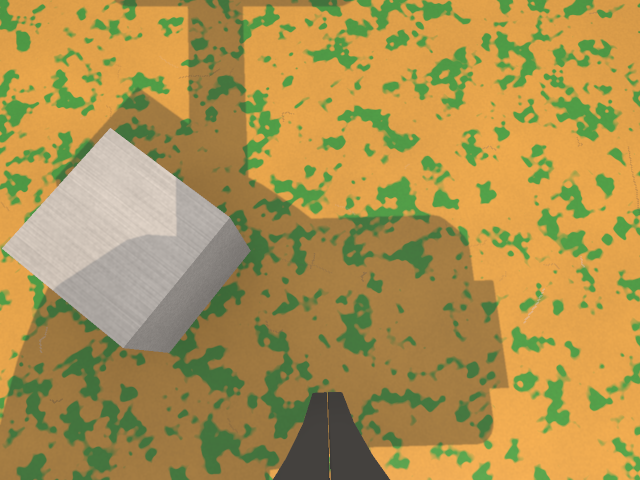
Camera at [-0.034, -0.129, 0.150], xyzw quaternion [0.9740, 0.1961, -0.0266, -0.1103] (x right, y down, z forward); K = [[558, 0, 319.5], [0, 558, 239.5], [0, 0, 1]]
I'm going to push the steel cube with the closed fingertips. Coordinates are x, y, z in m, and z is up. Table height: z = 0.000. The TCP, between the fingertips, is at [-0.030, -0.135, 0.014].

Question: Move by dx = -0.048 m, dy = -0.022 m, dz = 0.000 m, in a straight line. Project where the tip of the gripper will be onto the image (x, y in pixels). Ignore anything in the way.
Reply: [103, 407]

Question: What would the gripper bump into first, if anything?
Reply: Nothing
